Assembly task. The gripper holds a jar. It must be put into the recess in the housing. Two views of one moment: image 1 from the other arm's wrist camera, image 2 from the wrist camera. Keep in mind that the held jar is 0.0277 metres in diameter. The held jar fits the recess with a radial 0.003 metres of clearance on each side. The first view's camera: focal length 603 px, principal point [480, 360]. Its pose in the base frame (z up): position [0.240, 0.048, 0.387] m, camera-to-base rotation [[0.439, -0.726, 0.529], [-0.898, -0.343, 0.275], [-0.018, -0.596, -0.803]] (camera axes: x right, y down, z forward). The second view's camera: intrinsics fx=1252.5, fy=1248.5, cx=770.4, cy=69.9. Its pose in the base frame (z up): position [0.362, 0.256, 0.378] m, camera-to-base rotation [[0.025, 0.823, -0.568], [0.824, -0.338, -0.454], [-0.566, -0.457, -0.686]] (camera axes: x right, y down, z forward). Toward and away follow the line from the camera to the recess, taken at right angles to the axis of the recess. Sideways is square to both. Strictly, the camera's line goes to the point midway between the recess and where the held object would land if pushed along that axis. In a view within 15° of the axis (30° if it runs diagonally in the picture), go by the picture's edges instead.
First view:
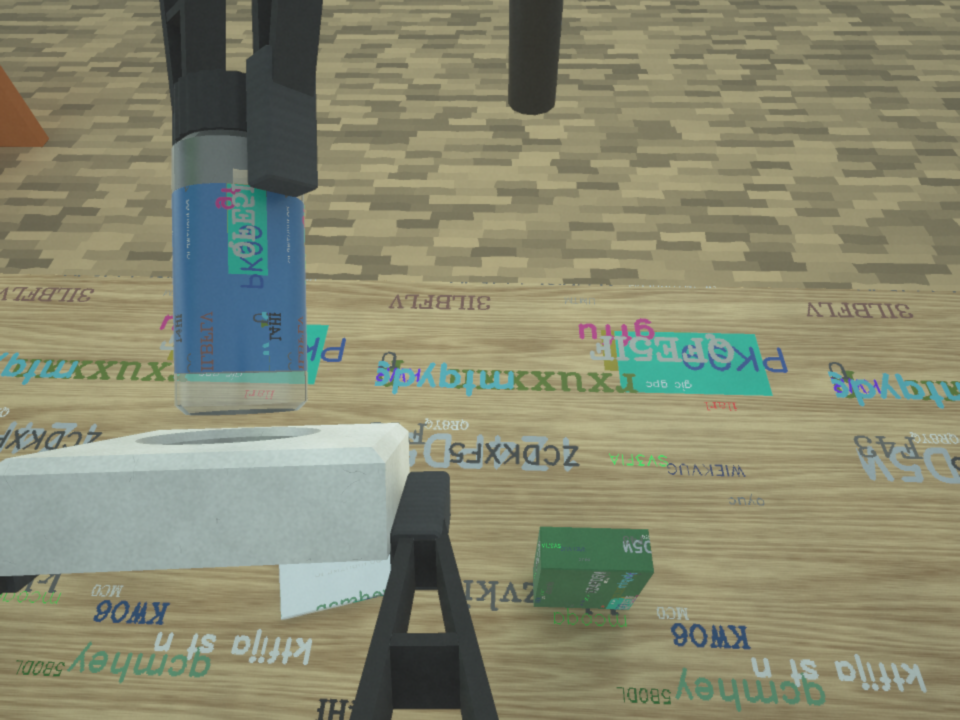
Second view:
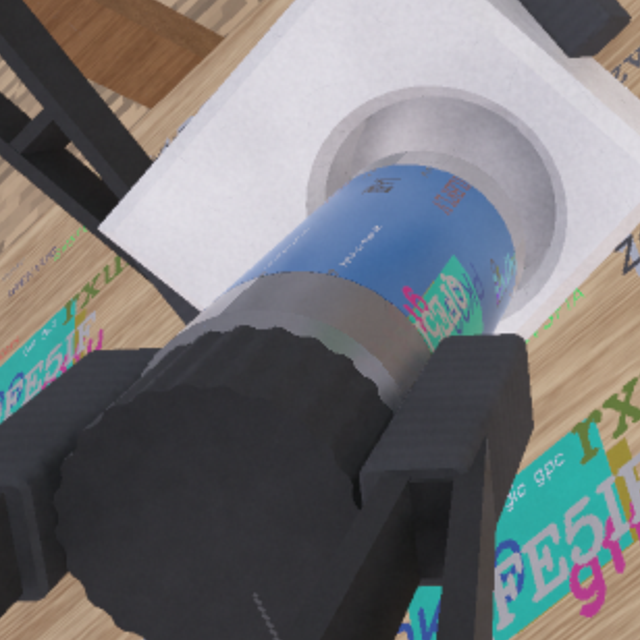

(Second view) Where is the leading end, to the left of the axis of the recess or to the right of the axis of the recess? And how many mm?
Right, 0.2 mm
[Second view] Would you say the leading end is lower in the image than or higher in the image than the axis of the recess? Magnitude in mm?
Lower, 2.6 mm
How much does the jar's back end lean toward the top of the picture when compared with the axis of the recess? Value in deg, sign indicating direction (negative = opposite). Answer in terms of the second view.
0
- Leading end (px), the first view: [243, 411]
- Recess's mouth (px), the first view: [233, 434]
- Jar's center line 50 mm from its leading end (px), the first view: [240, 190]
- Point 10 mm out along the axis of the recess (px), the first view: [232, 389]
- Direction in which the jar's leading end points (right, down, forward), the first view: [0.03, 1.00, -0.03]
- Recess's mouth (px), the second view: [436, 212]
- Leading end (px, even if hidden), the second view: [430, 241]
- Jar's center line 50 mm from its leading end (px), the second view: [299, 409]
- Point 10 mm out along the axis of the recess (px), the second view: [417, 236]
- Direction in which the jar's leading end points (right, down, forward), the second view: [0.00, -0.21, 0.98]
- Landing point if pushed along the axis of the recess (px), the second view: [439, 229]
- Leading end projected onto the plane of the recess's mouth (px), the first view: [244, 433]
